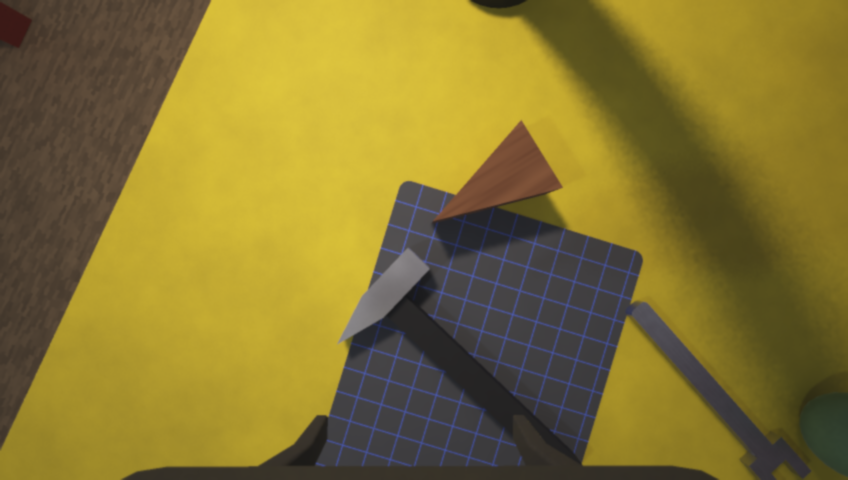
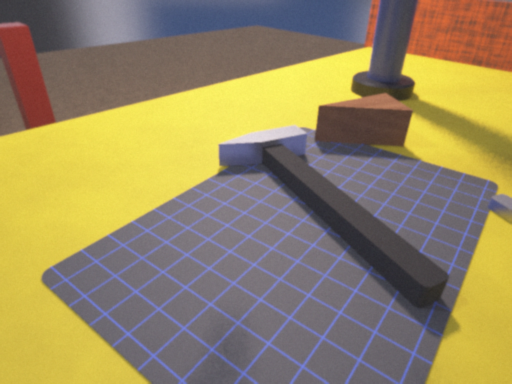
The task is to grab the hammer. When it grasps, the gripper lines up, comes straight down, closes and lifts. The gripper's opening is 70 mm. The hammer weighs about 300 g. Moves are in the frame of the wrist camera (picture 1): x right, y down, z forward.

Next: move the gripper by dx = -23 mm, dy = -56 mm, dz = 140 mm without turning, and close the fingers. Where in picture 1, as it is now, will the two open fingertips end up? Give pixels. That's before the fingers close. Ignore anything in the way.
(344, 260) and (437, 260)

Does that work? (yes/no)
no

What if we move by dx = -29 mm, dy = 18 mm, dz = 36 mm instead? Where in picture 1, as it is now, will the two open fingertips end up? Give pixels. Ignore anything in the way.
(285, 428) and (433, 428)

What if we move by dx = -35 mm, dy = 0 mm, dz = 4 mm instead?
(240, 422) and (420, 422)

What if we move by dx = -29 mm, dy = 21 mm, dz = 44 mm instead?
(291, 424) and (432, 424)

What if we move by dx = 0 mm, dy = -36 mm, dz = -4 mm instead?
(325, 334) and (515, 334)

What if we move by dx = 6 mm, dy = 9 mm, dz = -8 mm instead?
(338, 465) and (534, 464)

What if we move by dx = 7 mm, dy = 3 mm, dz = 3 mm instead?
(348, 430) and (529, 430)

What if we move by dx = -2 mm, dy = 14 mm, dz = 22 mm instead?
(336, 434) and (497, 434)
